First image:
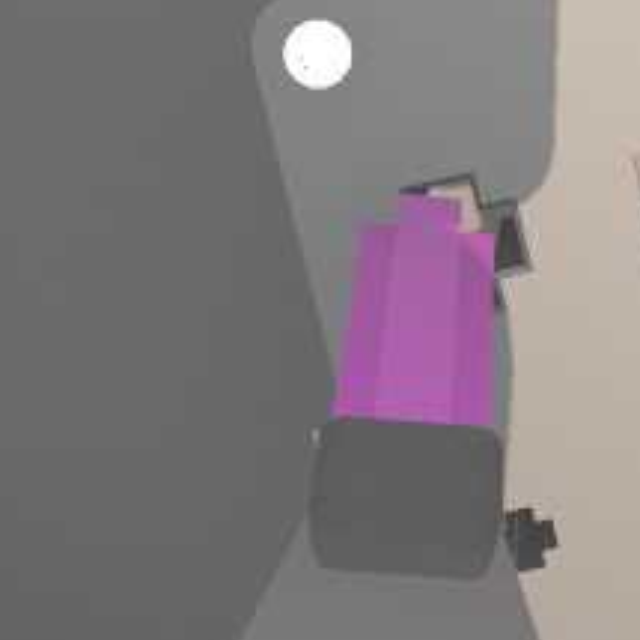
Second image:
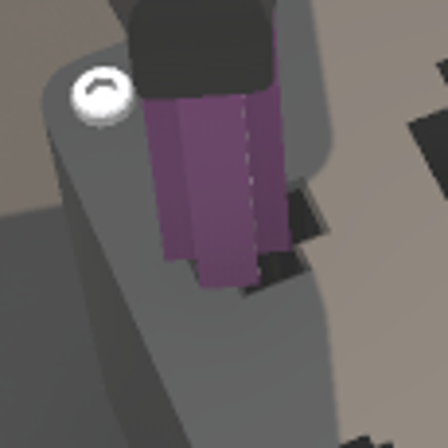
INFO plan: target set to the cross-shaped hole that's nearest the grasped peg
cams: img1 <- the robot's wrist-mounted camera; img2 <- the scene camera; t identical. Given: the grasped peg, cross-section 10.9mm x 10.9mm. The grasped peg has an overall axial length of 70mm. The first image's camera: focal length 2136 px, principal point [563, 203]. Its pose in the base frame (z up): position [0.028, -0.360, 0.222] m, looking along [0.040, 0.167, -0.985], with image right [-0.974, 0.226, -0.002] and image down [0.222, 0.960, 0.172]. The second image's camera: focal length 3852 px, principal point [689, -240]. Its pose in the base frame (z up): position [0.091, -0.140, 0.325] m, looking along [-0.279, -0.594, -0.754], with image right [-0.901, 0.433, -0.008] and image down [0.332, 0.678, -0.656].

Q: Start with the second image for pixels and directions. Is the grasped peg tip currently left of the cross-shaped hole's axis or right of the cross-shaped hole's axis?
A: left
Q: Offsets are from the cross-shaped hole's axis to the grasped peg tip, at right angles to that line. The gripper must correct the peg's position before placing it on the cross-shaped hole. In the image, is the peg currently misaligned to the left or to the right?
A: To the left
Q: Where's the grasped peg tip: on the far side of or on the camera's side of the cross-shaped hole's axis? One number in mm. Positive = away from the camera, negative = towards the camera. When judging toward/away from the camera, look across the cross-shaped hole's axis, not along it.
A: -0.3
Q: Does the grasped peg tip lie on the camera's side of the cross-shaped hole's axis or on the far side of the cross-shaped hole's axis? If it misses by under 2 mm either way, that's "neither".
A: neither
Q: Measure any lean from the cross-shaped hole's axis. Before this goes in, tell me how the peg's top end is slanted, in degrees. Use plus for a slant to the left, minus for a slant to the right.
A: -2°
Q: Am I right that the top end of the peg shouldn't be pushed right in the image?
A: Yes
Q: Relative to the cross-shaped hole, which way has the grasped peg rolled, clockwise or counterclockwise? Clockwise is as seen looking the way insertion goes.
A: clockwise
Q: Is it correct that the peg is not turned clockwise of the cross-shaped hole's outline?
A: No
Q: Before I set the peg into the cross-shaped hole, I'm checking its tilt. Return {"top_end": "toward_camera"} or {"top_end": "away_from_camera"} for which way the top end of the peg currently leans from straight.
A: {"top_end": "toward_camera"}
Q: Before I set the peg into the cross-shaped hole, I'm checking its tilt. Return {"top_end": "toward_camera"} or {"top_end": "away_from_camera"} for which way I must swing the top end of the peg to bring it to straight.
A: {"top_end": "away_from_camera"}
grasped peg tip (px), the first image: [426, 256]
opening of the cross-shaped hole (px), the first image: [453, 250]
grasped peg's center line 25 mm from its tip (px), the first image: [414, 391]
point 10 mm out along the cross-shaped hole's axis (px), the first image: [446, 275]
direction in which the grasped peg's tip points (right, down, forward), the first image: [-0.03, -0.37, 0.93]
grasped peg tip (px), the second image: [226, 228]
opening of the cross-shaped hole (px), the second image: [251, 230]
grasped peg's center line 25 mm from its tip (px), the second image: [213, 105]
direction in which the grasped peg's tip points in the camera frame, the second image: [-0.06, 0.50, 0.86]
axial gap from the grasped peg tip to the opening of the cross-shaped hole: 1.3 mm
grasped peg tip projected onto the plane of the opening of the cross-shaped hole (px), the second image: [227, 237]
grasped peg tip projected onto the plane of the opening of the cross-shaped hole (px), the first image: [427, 253]
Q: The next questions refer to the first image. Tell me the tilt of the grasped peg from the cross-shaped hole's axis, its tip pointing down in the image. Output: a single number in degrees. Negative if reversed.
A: -12
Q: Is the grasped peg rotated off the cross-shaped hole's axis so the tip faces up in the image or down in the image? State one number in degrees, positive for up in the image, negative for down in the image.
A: 12
